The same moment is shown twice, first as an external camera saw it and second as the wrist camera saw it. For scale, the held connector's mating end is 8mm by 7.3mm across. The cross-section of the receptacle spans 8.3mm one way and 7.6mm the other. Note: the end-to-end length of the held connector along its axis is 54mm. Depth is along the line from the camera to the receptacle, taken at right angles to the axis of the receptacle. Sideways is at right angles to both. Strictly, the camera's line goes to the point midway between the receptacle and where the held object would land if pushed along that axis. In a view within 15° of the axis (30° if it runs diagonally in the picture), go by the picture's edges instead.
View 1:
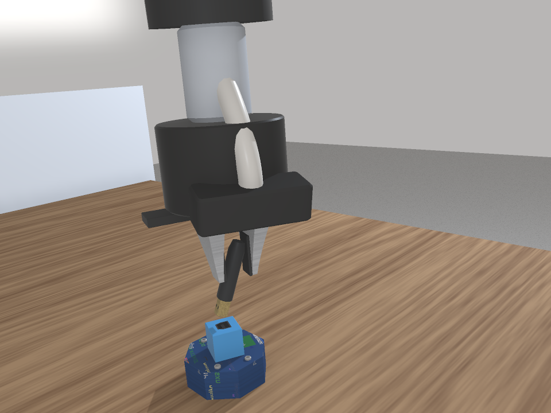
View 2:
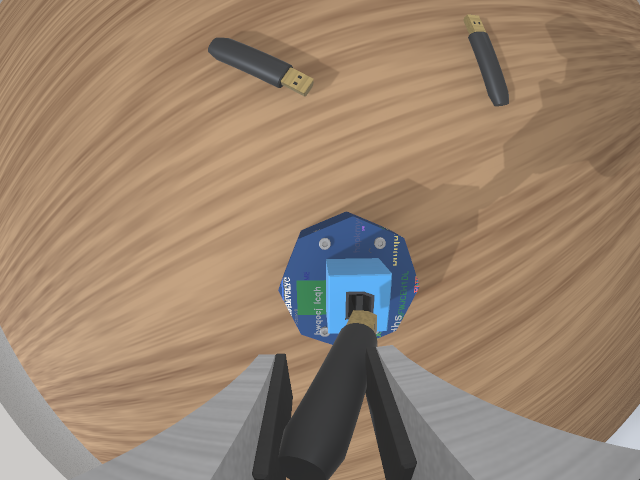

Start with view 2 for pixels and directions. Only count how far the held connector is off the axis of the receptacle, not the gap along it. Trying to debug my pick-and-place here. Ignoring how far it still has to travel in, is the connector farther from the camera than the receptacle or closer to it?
Farther

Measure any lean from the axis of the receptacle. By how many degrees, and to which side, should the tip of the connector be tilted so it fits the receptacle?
18° to the left

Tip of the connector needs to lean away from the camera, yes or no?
No

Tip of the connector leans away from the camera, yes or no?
Yes

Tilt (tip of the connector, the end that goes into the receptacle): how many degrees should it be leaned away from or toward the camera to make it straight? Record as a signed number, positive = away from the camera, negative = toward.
-8°
